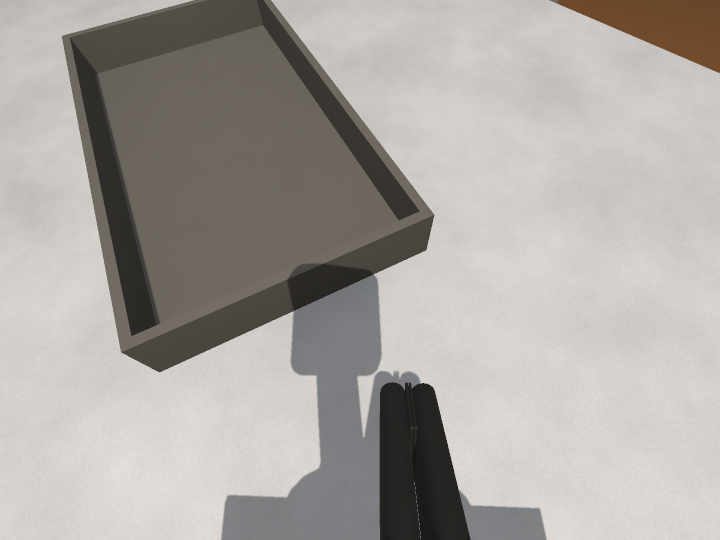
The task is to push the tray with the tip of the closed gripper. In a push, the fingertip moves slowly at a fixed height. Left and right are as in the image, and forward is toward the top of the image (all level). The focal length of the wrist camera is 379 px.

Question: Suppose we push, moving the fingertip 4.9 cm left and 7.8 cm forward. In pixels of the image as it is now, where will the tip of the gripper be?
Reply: (276, 213)

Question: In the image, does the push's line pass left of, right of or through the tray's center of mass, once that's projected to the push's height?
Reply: Through it

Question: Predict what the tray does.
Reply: It slides along with almost no turn.

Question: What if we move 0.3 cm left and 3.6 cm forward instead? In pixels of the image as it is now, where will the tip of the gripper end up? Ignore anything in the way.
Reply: (392, 304)

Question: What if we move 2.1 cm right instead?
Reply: (475, 410)
